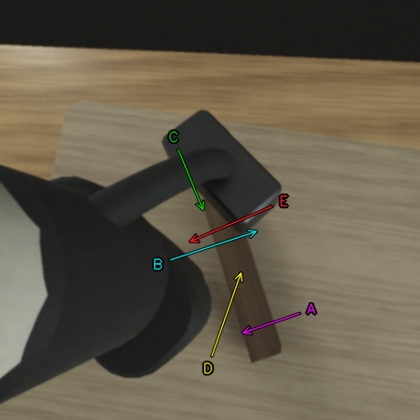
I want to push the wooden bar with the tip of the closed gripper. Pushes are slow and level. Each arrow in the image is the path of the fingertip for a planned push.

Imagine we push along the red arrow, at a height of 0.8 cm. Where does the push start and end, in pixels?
From (272, 206) to (190, 241)

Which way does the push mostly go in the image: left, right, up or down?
left

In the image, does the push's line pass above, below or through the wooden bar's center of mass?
Above it

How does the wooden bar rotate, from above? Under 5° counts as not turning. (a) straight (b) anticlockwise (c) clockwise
b
